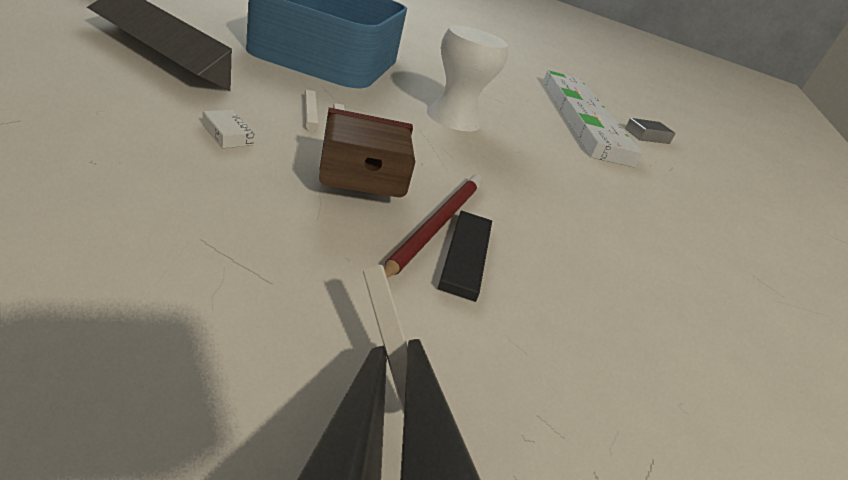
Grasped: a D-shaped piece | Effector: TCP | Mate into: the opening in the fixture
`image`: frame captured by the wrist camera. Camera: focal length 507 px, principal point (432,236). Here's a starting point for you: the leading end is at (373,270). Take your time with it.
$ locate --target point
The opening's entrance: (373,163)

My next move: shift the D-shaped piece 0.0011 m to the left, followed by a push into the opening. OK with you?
No. That move goes the wrong way. Swing the D-shaped piece's tail end 13 degrees to the left and 21 degrees toward the viewer, pivoting on its leading end. Turn it 25 degrees clockwise, as seen from its tail end. Shift the D-shaped piece 0.0011 m to the right. Then guide it straight in.

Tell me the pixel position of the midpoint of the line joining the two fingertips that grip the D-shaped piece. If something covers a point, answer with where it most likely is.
(397,349)

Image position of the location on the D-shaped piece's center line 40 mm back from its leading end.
(402,369)

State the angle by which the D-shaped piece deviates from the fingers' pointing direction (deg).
44 degrees

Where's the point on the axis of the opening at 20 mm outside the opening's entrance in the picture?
(373,183)

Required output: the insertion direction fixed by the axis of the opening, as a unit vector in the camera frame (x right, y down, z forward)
[-0.11, -0.59, 0.80]

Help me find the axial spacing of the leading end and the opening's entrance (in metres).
0.0845 m

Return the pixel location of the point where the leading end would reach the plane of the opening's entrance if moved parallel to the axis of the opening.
(371,163)
